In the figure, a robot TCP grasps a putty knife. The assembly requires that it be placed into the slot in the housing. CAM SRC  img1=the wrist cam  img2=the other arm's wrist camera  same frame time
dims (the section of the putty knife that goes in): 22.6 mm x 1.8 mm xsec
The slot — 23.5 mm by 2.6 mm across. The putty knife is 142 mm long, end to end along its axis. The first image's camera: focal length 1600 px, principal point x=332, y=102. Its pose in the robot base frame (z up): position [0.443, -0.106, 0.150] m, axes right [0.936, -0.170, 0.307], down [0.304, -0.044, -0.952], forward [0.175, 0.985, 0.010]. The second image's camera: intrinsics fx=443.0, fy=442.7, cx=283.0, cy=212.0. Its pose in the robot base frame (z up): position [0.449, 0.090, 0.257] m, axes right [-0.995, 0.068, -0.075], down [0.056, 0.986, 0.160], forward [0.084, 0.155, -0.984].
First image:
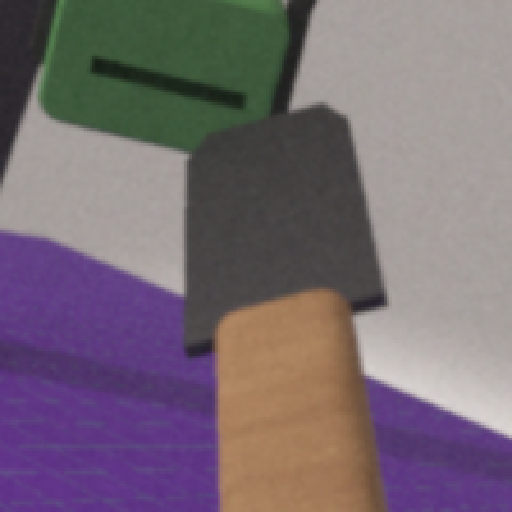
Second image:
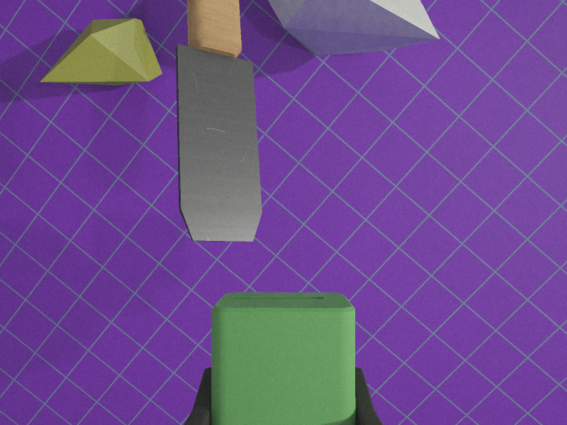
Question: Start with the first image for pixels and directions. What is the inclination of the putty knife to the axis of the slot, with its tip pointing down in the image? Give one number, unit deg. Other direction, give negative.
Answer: -12

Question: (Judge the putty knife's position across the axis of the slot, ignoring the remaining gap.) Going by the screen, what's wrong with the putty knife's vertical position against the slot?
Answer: It's low

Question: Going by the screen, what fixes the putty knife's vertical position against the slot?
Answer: Bring it higher

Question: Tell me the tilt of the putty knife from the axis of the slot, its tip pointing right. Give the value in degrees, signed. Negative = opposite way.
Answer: -1

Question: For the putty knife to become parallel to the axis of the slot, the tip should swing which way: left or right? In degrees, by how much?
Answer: Right, 1°

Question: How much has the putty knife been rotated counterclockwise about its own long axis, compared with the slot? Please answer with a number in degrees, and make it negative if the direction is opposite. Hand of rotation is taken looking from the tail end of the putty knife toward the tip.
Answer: 30

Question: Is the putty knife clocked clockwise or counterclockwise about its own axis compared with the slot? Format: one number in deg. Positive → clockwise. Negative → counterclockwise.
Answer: -30

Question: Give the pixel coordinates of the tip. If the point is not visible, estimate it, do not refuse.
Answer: x=266, y=120

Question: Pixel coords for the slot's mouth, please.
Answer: x=168, y=83

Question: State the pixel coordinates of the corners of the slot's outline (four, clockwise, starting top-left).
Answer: x=92, y=55, x=248, y=94, x=243, y=111, x=88, y=72

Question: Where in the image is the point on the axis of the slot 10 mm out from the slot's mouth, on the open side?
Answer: x=165, y=97

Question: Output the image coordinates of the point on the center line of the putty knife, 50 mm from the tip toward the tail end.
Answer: x=284, y=307

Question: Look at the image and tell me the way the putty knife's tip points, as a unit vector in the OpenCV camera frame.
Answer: [-0.08, -0.40, 0.91]

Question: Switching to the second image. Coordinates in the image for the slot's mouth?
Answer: x=278, y=297

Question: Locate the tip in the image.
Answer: x=223, y=241

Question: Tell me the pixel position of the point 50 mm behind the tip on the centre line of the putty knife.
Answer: x=216, y=67

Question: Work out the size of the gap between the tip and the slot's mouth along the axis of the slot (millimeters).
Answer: 14.7 mm

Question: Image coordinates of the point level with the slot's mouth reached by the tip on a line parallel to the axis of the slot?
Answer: x=223, y=298

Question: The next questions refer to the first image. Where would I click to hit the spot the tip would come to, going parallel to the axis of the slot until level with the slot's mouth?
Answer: x=264, y=99
